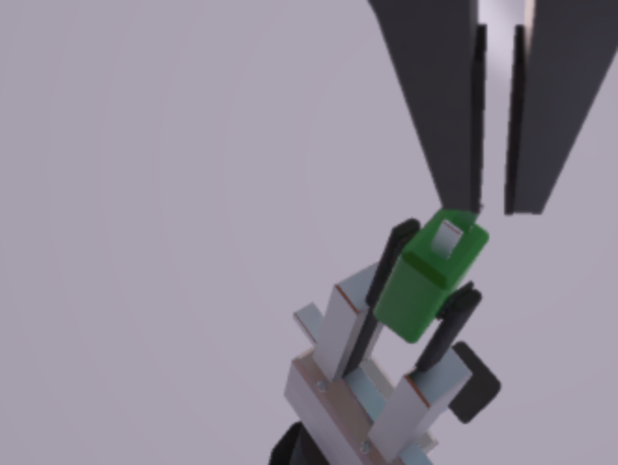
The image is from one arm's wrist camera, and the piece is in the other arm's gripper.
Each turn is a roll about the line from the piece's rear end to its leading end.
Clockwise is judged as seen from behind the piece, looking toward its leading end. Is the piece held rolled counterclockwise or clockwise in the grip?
clockwise
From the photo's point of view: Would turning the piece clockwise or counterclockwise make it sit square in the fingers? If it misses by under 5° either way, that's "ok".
clockwise
